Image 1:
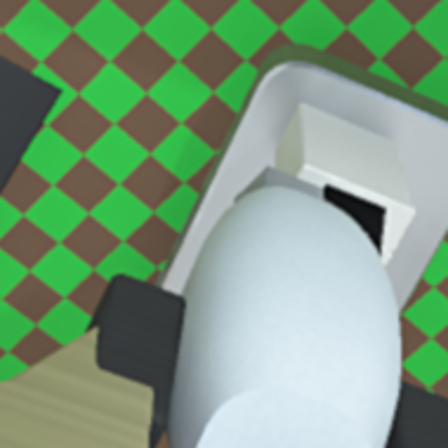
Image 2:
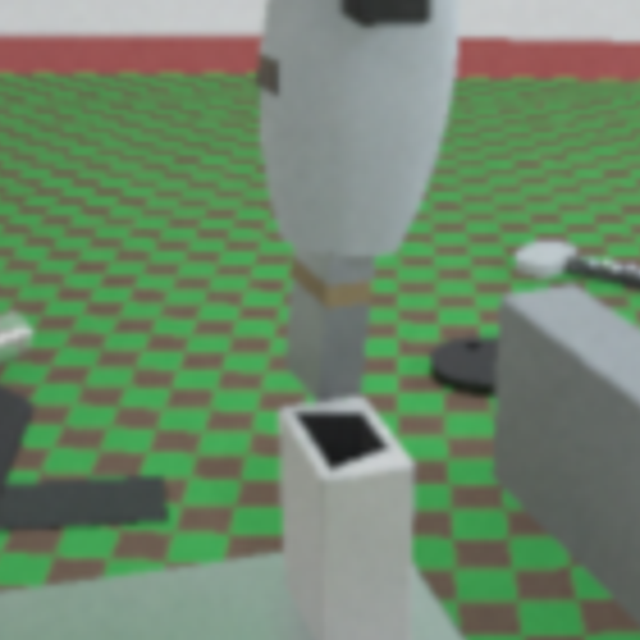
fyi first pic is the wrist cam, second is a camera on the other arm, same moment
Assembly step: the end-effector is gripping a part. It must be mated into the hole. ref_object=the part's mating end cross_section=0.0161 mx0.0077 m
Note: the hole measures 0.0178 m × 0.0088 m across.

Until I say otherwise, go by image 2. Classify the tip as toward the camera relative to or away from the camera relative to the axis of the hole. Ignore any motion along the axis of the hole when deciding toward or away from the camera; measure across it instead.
away

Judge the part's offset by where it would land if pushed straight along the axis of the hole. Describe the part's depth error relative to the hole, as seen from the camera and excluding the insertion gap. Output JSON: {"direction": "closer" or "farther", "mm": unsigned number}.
{"direction": "farther", "mm": 11.6}

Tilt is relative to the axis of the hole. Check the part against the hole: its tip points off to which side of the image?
Left

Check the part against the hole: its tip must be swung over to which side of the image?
Right

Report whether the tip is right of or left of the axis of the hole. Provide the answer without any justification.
left

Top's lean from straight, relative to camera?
6° away from the camera.

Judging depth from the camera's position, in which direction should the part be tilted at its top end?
Toward the camera's position
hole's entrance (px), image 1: (345, 218)
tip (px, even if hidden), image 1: (286, 195)
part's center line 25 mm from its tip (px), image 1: (285, 250)
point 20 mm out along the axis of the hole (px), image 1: (353, 279)
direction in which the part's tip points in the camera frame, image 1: [-0.06, -0.19, 0.98]
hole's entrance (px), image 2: (343, 435)
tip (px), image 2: (324, 384)
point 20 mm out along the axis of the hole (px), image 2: (342, 301)
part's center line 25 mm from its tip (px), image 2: (340, 217)
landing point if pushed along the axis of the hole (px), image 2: (325, 398)
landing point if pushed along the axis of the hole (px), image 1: (286, 189)
